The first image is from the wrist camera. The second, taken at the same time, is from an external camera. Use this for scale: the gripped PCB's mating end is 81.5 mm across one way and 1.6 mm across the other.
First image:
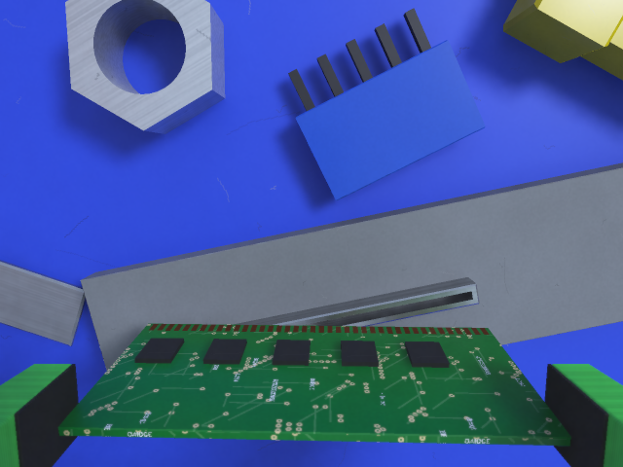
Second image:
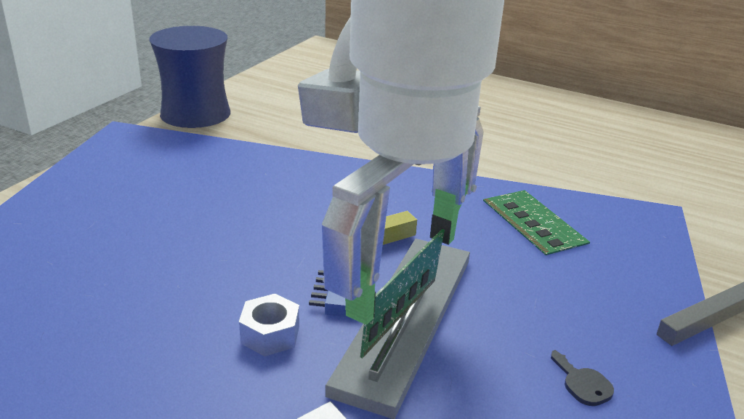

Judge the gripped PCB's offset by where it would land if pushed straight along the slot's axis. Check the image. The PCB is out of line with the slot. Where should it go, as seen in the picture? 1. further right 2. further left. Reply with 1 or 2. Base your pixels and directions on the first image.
2
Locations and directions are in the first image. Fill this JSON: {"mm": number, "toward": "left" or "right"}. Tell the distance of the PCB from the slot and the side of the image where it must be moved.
{"mm": 1.9, "toward": "left"}
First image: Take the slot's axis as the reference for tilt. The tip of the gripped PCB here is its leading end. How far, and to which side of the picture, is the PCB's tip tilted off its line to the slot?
2° to the right
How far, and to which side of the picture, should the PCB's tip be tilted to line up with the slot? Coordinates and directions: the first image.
2° to the left
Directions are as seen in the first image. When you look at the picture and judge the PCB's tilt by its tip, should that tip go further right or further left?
The tip should go further left.
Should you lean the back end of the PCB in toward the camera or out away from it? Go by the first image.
toward
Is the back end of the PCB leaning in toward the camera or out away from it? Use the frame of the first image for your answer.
away
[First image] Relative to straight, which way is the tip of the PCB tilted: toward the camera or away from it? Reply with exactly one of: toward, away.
toward
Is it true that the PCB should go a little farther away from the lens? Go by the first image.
Yes
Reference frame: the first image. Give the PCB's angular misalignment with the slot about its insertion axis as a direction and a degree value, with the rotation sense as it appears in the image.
clockwise 12 deg
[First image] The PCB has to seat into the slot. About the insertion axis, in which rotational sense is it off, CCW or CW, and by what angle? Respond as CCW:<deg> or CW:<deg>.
CW:12
